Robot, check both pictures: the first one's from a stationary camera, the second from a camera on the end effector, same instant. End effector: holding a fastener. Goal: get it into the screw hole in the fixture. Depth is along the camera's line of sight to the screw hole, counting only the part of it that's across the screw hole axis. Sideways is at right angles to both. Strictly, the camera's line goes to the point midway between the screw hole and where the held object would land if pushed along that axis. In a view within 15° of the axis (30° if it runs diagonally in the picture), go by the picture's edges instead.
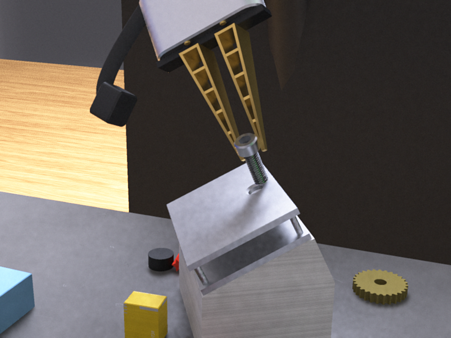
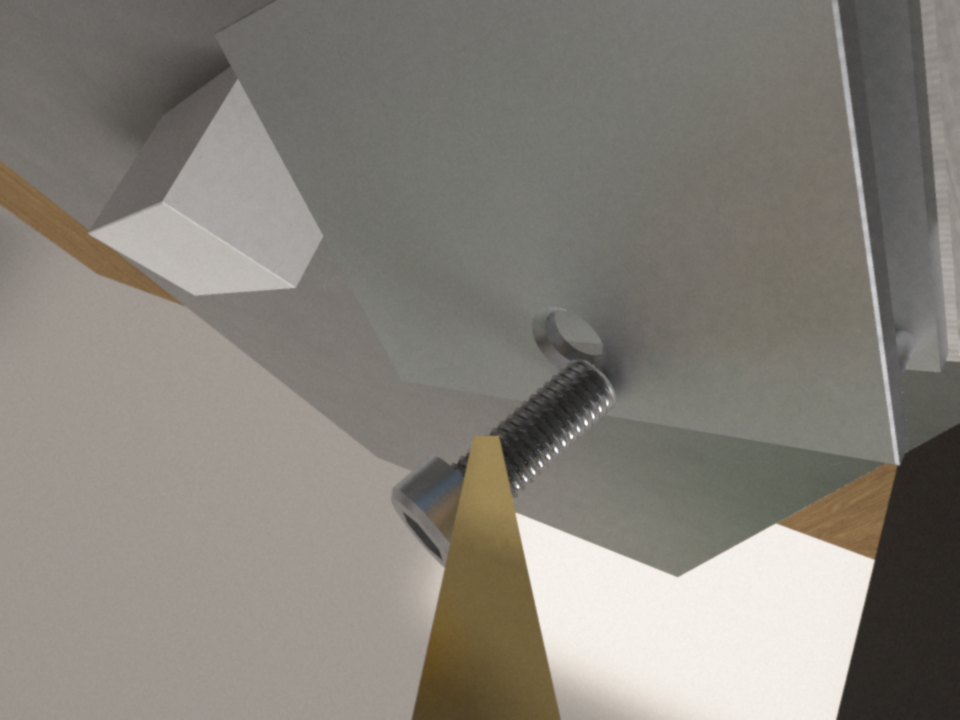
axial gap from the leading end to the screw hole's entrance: 1 mm
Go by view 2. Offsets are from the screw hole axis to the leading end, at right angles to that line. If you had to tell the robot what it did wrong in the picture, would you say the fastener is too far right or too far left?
I'd say it's too far right.
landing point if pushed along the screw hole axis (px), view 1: (262, 182)
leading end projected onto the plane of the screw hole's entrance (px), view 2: (596, 378)
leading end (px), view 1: (261, 180)
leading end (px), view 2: (593, 382)
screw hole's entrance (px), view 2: (567, 343)
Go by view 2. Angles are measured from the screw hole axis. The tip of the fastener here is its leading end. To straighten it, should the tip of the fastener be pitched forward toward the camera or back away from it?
The tip should be pitched back away from the camera.
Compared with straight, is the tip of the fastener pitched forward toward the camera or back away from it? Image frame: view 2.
The tip is pitched forward toward the camera.
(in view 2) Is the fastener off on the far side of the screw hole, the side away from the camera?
Yes
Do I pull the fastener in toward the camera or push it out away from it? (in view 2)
Pull it in toward the camera, 2 mm.
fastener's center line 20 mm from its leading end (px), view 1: (253, 161)
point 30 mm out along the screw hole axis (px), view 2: (468, 450)
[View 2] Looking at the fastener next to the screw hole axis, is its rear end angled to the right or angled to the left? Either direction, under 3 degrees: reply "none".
left
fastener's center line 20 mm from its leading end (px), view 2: (517, 451)
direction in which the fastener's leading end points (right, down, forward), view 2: [0.72, -0.59, 0.35]
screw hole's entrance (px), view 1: (254, 188)
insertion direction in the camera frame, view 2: [0.60, -0.59, 0.53]
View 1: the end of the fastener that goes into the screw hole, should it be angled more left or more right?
right
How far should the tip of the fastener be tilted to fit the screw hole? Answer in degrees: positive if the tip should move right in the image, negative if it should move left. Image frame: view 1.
+3°
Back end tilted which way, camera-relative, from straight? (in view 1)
Toward the camera.
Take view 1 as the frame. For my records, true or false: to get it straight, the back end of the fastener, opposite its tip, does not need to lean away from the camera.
False
